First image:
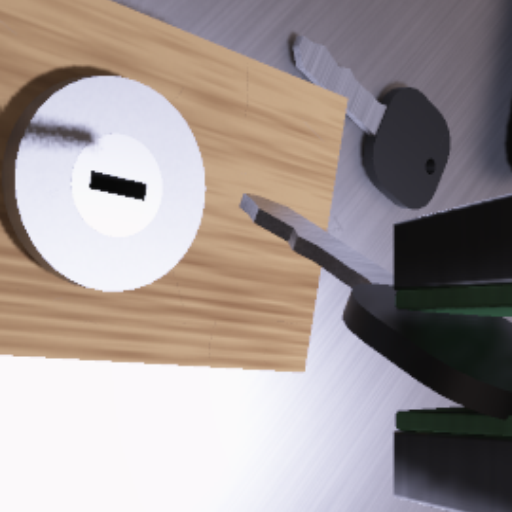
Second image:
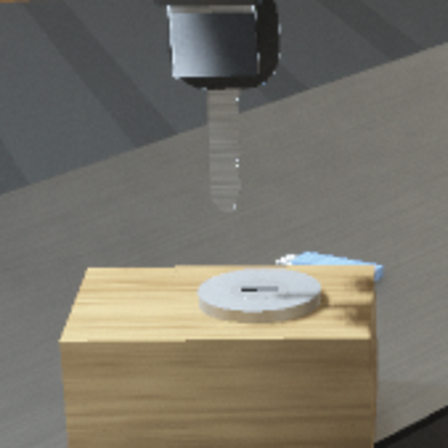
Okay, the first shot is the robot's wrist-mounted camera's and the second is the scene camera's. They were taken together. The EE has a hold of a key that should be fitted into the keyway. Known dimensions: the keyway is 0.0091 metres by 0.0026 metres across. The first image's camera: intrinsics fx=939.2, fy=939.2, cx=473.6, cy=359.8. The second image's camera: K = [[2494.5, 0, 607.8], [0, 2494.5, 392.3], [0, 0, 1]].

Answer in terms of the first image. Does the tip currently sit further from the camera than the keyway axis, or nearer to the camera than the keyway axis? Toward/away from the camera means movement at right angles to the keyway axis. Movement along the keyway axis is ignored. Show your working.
The first image: tip at (248, 201), keyway at (118, 186)
The second image: tip at (229, 212), keyway at (259, 289)
Let g be the gap along the axis, d the offset away from the first image's camera, and s the offset downward in the first image
s ≈ 0.3 mm
In the first image it looks 16.7 mm out along the axis: 0.55 g + 0.84 d = 16.7
In the second image it looks 19.2 mm out along the axis: 0.94 g - 0.01 d + 0.35 s = 19.2
Solving: g = 20.4 mm, d = 6.5 mm
Final answer: further

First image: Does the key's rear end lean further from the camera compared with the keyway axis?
no

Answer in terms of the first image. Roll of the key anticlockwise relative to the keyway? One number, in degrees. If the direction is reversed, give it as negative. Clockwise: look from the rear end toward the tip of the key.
+3

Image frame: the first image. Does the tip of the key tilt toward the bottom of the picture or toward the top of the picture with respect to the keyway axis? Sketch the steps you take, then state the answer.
Tip at (248, 201)
30 mm back along its center line: (395, 298)
If it were straight, that would be at (417, 218)
The difference has a component of 81.8 px toward the bottom of the picture
At about 8.42 px/mm, that's 81.8 / 8.42 = 9.7 mm
Its rear end leans asin(9.7 / 30) = 19° that way, so its tip points toward the top of the picture
Final answer: up

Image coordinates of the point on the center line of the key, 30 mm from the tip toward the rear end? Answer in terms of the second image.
(225, 88)

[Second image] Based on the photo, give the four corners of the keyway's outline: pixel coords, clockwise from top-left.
(241, 287), (278, 287), (277, 290), (240, 291)

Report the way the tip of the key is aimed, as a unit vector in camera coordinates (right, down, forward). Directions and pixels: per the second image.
[0.02, 1.00, 0.07]

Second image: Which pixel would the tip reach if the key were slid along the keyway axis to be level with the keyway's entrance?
(233, 290)

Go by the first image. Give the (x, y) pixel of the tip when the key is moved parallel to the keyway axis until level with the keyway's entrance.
(157, 191)

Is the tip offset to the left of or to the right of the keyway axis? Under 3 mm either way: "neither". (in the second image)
left

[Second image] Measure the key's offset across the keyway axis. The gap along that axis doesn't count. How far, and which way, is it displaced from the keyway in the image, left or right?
6.5 mm left
